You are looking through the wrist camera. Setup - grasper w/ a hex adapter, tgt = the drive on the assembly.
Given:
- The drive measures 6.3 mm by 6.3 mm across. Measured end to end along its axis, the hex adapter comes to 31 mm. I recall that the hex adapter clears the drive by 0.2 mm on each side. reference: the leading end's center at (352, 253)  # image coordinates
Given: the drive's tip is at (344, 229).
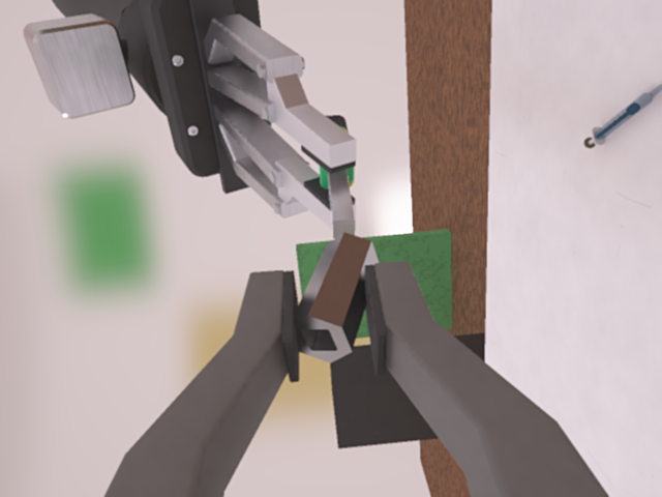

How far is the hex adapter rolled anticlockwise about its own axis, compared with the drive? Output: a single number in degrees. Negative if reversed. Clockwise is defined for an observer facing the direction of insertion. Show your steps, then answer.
Across its leading end, its midline runs from (330, 256) to (375, 251)
Matched to the drive, that would run from (329, 250) to (376, 257)
So it's rolled about 17° anticlockwise
Answer: +17
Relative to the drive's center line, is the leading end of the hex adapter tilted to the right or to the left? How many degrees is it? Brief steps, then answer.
Leading end at (352, 253)
30 mm back along its center line: (320, 337)
If it were straight, that would be at (365, 339)
The difference has a component of 43.9 px to the left
At about 4.59 px/mm, that's 43.9 / 4.59 = 9.6 mm
Its tail end leans asin(9.6 / 30) = 19° that way, so its leading end points to the right
Answer: 19 deg right
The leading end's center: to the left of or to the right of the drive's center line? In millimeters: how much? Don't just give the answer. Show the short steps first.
Leading end at (352, 253), drive at (344, 229)
Gap along the axis ≈ 11.3 mm
Pushed straight on, it lands at (349, 229)
Its miss has a component of 5.2 px to the right
Scale that way ≈ 3.49 px/mm
Offset = 5.2 / 3.49 = 1.5 mm
Answer: 1.5 mm right
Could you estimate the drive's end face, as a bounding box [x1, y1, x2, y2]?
[332, 219, 355, 238]
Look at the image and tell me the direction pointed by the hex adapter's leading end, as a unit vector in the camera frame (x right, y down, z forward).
[0.27, -0.60, 0.75]
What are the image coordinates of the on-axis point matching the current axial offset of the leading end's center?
(347, 253)
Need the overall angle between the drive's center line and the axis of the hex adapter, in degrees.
19
